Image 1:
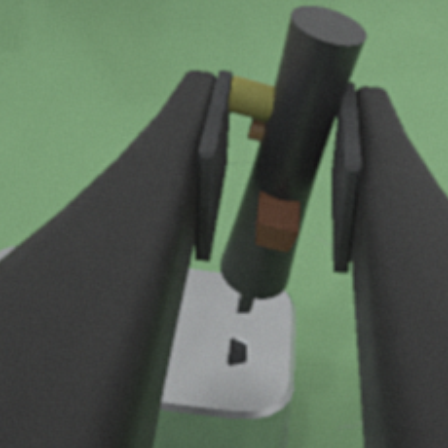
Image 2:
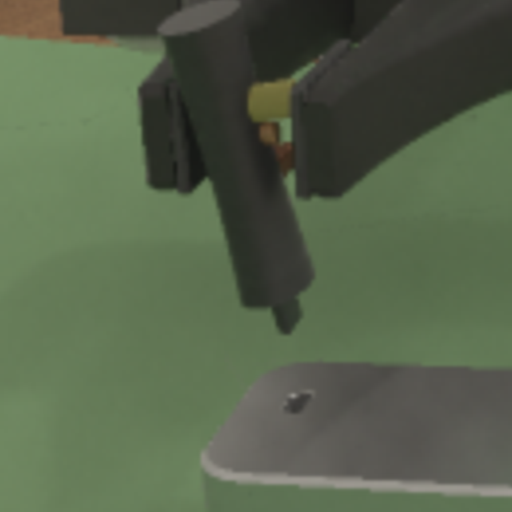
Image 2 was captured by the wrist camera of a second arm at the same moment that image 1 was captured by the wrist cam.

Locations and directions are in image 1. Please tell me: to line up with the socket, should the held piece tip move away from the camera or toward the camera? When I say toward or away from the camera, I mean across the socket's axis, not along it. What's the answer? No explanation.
away
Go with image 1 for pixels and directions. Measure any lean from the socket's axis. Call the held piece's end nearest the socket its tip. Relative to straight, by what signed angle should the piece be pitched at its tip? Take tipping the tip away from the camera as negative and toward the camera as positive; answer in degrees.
-3°
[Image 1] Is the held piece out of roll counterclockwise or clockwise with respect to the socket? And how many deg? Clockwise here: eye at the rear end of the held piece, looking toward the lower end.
0°
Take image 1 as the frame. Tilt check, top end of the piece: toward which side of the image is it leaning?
Right
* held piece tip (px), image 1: (244, 303)
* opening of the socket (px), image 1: (237, 351)
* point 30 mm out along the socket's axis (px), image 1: (256, 146)
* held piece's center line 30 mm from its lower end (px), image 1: (311, 80)
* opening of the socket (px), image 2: (296, 402)
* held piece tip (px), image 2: (289, 325)
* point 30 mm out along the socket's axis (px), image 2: (271, 149)
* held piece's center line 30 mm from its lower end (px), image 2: (216, 74)
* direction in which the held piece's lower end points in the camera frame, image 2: [0.22, 0.92, 0.34]
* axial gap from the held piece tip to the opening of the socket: 8.8 mm
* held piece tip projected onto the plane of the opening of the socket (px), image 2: (296, 397)
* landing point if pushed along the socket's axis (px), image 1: (239, 358)
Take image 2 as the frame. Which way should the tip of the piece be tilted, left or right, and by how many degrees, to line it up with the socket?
Left, 10 degrees
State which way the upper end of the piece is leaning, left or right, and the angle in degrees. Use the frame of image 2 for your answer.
Left, 10 degrees
